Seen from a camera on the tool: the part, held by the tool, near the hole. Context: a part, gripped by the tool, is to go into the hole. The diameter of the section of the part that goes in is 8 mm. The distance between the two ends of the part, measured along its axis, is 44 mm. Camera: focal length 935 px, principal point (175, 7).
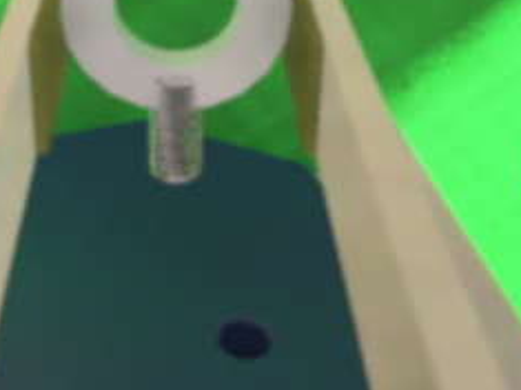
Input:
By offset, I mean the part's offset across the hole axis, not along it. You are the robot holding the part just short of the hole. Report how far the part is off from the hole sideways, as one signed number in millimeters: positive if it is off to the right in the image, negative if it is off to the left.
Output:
-13.1 mm
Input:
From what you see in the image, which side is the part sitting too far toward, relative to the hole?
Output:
The left
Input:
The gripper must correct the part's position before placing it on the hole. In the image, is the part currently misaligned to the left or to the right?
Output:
To the left
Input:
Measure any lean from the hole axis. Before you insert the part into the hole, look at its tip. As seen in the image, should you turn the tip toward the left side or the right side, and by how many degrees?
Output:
The left side, 3 degrees
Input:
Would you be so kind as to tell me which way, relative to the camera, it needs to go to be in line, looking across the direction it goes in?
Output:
Toward the camera
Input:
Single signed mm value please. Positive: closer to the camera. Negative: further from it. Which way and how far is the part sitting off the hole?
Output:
-7.7
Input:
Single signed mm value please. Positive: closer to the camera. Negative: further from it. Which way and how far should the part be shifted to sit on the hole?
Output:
7.7
